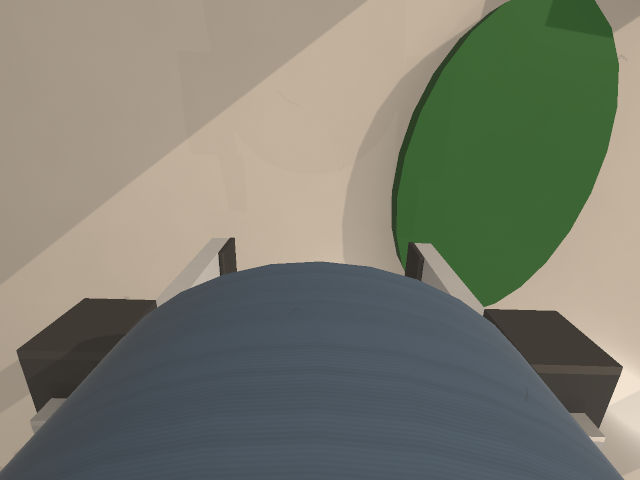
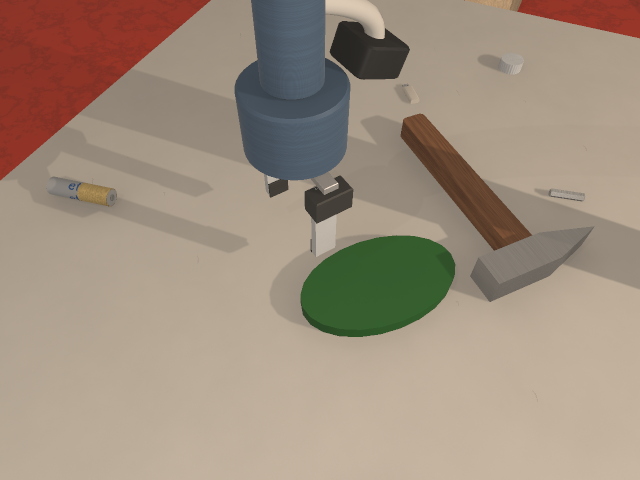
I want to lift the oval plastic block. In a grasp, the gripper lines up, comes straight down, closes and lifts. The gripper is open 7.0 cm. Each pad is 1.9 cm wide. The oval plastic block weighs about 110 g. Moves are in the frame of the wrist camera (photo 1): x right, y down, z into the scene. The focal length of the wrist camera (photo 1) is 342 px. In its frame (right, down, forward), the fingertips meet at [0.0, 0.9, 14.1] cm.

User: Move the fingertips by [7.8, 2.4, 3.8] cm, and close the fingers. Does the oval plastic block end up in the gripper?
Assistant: No

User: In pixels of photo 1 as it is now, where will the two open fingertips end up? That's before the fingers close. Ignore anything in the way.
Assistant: [402, 300] and [536, 304]

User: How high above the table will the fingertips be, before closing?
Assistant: 0.7 cm

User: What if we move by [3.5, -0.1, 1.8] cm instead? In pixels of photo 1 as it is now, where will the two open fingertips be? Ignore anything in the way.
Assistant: [321, 255] and [471, 258]

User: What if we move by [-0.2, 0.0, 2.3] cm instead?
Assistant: [244, 256] and [390, 259]
